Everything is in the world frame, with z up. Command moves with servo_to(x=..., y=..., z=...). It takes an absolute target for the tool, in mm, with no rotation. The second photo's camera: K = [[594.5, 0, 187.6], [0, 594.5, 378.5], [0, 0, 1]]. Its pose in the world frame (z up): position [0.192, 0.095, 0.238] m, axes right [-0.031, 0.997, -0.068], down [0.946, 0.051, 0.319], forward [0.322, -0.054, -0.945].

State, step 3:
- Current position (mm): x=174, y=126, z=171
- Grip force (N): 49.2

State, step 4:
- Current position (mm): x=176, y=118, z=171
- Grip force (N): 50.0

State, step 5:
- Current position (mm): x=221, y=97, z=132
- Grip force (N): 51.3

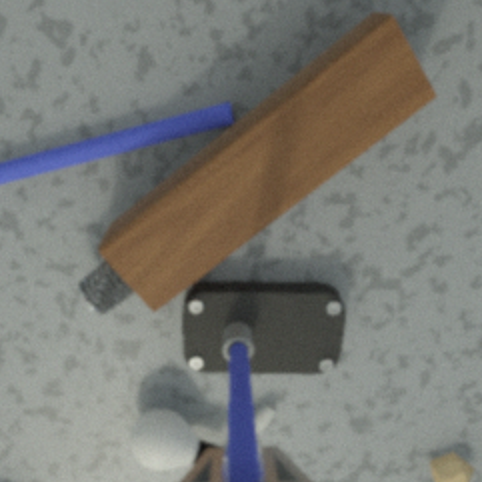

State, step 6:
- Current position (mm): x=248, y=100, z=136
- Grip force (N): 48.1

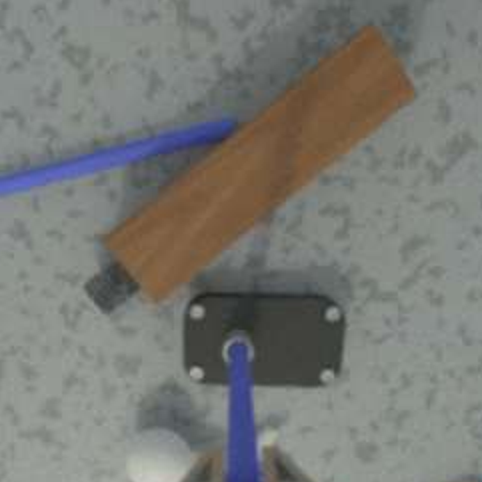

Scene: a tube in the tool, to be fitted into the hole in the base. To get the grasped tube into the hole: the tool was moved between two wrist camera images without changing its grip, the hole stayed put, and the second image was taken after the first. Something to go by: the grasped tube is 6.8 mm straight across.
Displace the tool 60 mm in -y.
servo_to(x=248, y=40, z=136)

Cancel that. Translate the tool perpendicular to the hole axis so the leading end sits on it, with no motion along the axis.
servo_to(x=248, y=100, z=136)
